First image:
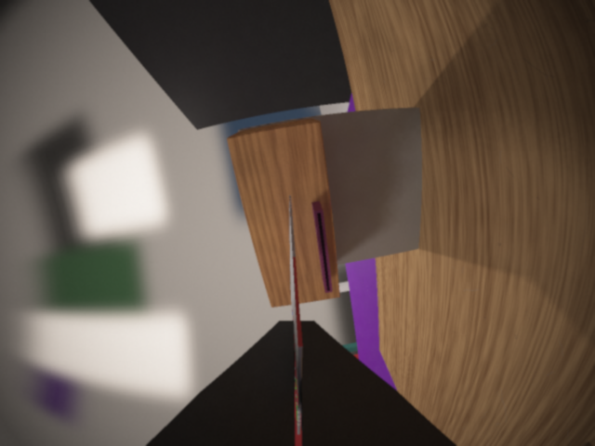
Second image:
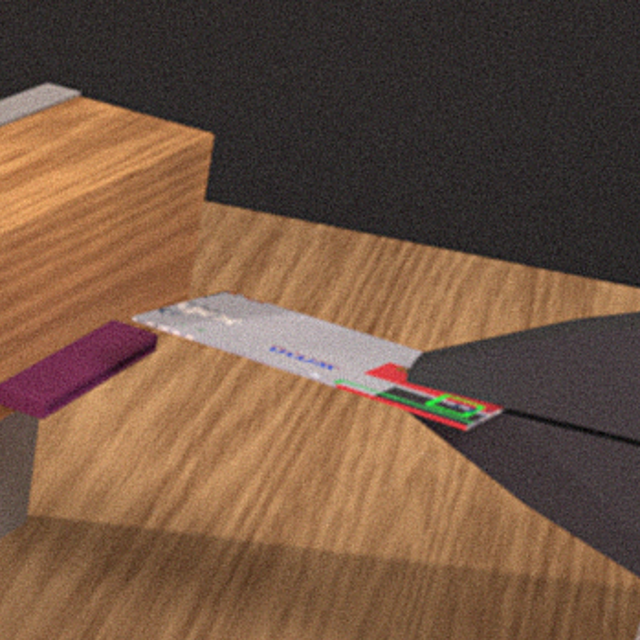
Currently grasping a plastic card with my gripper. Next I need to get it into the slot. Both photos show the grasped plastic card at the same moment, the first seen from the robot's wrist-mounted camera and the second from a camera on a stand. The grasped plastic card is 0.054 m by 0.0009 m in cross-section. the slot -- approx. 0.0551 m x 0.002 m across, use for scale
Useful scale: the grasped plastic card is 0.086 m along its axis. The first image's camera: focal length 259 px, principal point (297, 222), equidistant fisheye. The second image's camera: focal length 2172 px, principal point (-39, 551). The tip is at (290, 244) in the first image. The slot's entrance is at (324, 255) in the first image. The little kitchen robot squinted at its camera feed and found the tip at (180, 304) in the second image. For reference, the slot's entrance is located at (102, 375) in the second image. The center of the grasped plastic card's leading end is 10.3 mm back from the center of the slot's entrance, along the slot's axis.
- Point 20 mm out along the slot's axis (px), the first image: (329, 276)
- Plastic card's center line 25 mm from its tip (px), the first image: (292, 272)
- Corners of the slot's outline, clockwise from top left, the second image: (47, 405), (154, 341), (153, 348), (46, 412)
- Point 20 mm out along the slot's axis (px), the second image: (172, 399)
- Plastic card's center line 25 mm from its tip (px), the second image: (270, 333)
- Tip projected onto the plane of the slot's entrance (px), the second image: (144, 292)
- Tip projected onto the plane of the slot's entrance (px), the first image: (290, 235)
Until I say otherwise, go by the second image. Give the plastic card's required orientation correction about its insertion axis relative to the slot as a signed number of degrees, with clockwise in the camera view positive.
-9.0°
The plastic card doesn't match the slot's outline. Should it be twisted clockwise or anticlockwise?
anticlockwise
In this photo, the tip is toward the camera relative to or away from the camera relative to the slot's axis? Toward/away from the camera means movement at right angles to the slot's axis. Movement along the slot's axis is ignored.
Away
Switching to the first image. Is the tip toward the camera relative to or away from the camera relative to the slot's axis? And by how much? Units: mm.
17.1 mm toward
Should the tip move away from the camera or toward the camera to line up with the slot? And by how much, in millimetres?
17.1 mm away
